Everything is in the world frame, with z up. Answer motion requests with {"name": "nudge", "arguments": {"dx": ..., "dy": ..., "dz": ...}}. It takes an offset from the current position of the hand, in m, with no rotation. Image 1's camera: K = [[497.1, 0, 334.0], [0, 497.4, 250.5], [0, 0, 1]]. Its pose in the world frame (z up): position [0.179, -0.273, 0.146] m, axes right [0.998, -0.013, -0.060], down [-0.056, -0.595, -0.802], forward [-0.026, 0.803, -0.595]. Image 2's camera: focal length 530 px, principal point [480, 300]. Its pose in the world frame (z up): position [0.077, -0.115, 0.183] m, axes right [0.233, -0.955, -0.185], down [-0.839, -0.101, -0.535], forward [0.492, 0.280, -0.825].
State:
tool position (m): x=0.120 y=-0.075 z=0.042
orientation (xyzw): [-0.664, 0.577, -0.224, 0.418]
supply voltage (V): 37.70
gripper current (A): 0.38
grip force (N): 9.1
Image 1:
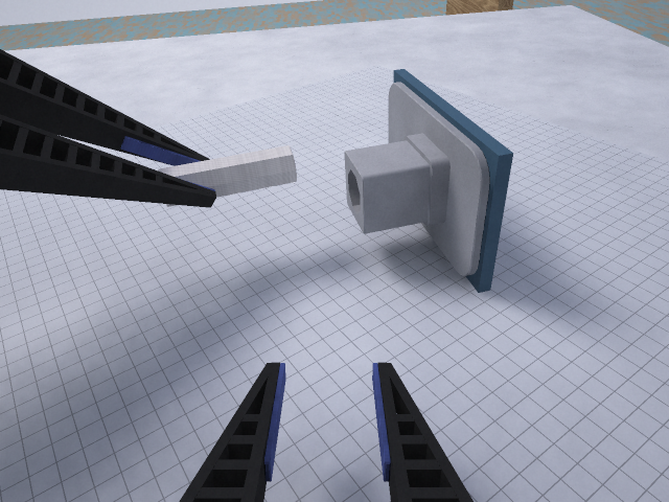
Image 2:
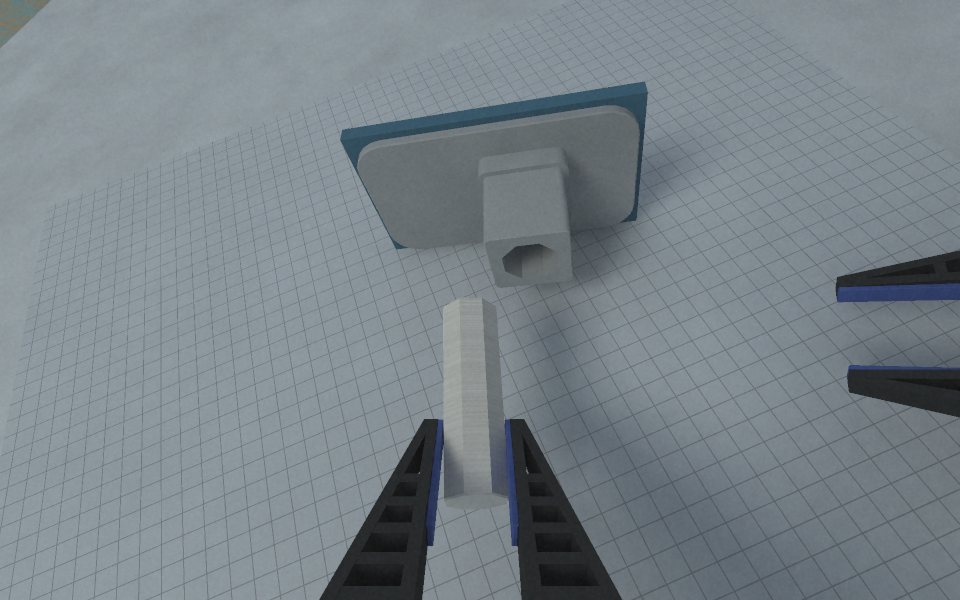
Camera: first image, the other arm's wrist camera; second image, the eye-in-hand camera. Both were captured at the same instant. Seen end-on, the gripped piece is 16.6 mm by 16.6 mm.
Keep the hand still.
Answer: {"name": "nudge", "arguments": {"dx": 0.000, "dy": 0.000, "dz": 0.000}}
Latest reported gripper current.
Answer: 0.38 A
